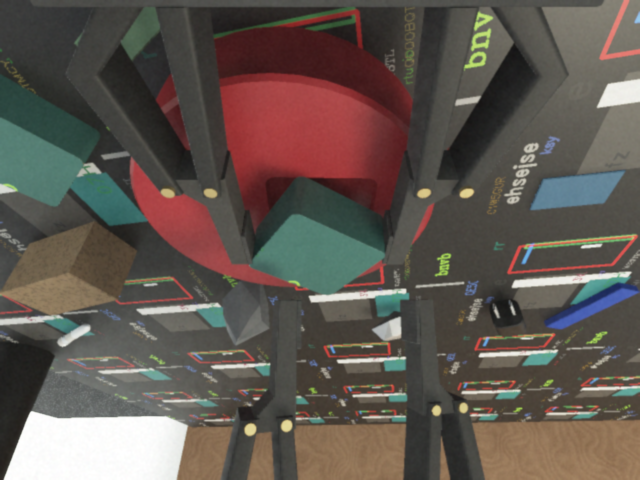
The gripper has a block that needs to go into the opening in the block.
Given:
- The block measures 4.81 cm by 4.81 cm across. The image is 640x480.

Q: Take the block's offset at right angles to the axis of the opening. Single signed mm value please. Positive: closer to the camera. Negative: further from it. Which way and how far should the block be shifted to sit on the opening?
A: 4.2

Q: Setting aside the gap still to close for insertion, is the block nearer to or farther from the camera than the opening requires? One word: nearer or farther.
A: farther

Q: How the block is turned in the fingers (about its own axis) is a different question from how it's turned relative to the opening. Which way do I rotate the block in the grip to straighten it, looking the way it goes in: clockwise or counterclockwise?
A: counterclockwise

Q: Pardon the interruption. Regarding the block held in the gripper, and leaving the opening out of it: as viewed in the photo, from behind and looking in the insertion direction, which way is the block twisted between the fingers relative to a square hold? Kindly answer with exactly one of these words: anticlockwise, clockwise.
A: clockwise

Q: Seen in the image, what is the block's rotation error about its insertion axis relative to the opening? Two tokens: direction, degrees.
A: clockwise 32

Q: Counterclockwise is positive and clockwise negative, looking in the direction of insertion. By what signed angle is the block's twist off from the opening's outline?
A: -32°

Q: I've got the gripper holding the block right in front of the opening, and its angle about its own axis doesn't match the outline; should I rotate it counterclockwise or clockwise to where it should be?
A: Rotate it 32° counterclockwise.

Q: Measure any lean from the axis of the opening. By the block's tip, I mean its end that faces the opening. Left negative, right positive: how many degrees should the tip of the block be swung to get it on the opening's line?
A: -3°

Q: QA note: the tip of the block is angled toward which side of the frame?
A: Right

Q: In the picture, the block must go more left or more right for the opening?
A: More right

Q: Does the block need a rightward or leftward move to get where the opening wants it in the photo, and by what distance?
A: Rightward, 1.7 mm
